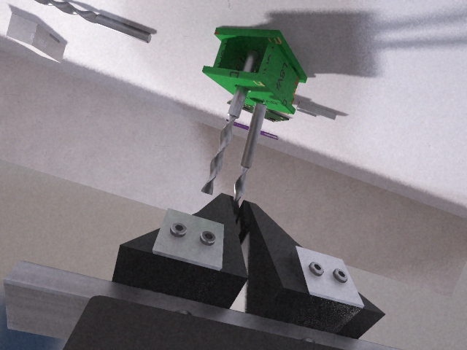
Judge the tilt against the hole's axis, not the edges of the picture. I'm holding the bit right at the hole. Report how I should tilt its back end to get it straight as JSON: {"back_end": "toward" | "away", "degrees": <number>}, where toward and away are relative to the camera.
{"back_end": "toward", "degrees": 5}
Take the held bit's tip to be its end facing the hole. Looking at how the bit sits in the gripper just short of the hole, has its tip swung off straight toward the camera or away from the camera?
Its tip has swung 5° toward the camera.
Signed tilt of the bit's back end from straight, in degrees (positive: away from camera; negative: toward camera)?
+5°
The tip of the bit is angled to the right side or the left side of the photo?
It is angled to the left side.
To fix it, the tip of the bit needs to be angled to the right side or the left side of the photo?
It needs to be angled to the right side.
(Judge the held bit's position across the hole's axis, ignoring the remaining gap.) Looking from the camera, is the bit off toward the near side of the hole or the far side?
Near side
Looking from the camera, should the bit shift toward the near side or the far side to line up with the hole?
Far side
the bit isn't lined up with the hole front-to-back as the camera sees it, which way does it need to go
back, away from the camera
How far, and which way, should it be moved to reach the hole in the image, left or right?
2.2 mm left
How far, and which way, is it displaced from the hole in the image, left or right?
2.2 mm right
